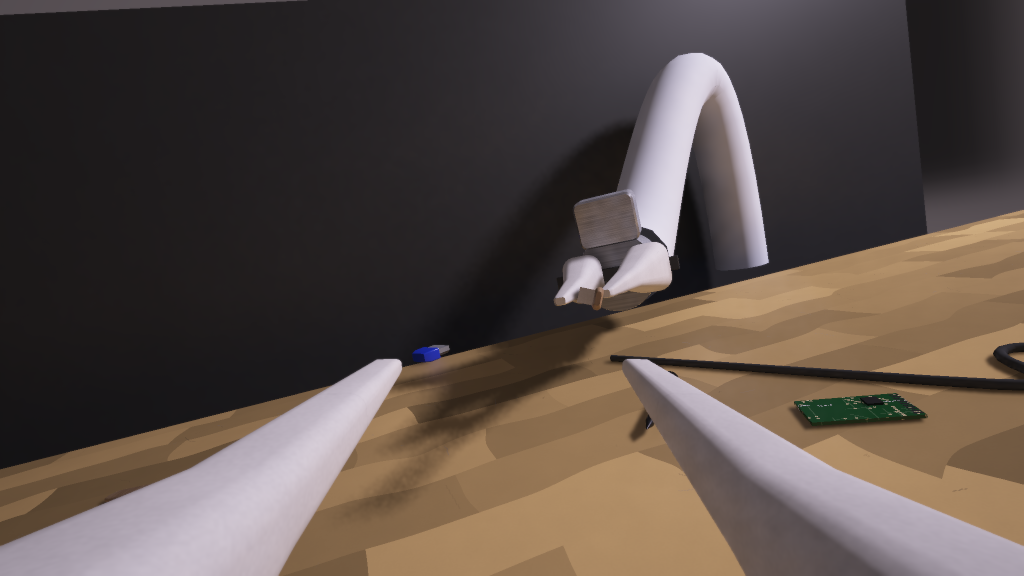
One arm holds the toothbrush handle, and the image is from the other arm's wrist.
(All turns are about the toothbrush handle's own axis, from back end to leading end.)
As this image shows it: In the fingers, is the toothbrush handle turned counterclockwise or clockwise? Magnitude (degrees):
21° clockwise
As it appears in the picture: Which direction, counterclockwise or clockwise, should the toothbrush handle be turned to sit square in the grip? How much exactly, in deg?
21° counterclockwise
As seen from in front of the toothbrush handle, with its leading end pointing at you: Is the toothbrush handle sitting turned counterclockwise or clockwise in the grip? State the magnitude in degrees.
21° clockwise
